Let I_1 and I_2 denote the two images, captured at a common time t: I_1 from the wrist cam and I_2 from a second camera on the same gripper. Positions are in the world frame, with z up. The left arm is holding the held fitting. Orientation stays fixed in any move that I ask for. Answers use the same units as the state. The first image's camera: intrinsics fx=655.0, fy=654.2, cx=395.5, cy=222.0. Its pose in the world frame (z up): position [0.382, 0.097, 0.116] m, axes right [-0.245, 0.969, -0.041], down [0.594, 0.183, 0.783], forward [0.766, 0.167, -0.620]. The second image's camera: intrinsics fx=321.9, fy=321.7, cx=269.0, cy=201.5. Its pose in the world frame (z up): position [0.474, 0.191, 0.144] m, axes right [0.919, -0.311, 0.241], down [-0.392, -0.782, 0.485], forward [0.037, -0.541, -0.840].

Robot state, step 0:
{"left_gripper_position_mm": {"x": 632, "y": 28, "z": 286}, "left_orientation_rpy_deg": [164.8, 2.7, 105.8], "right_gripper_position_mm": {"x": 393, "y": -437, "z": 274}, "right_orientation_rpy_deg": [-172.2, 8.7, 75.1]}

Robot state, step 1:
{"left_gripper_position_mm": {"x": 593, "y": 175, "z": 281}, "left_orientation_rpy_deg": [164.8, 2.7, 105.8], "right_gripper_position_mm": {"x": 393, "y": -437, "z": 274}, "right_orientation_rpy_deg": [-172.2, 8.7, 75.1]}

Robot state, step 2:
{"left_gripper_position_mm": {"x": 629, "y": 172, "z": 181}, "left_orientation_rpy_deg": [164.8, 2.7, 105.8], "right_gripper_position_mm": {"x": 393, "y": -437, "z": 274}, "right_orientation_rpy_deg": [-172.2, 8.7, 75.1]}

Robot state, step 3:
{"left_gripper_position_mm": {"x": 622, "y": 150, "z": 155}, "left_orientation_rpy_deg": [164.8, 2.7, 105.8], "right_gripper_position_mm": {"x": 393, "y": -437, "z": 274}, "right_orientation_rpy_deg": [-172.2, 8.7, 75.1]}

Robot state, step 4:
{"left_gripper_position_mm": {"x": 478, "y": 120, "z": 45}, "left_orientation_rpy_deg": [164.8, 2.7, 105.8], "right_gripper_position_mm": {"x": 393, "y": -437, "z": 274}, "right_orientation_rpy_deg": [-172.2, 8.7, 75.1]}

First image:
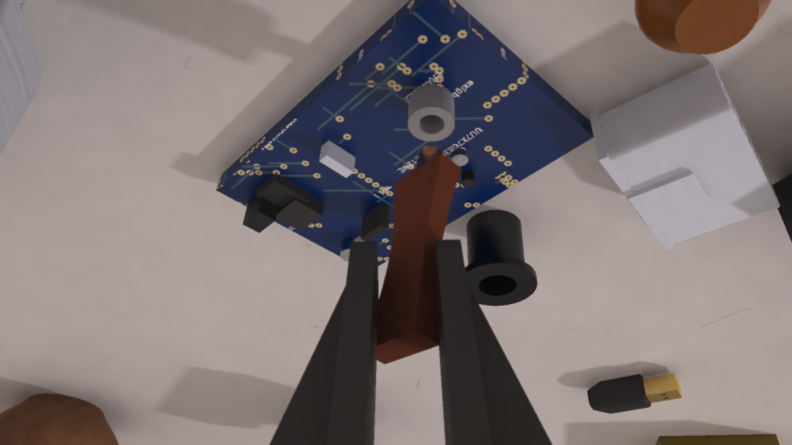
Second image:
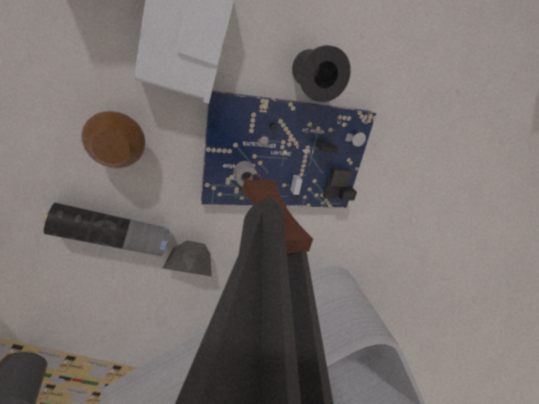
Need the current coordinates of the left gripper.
{"x": 478, "y": 120, "z": 45}

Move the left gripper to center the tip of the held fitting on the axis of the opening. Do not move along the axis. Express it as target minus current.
{"x": -3, "y": -1, "z": 0}
